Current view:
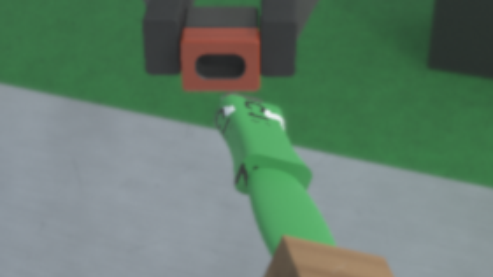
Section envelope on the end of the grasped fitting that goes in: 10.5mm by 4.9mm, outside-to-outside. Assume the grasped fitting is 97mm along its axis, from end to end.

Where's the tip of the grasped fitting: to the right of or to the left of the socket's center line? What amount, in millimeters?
5.4 mm right
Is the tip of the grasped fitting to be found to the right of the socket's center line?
Yes
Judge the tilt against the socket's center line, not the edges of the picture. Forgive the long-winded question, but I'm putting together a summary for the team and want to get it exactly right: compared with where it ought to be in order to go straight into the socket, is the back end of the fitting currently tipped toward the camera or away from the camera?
Toward
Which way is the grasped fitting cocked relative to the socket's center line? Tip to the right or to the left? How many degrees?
10° left
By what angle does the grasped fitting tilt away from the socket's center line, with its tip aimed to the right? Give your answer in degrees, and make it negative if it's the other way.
-10
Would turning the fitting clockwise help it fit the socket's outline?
No.
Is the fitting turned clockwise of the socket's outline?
Yes.
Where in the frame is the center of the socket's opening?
(220, 66)
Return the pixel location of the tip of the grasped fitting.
(242, 104)
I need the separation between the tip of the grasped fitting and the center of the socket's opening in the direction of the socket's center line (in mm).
20.2
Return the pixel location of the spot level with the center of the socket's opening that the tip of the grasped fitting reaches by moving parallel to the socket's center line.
(242, 65)
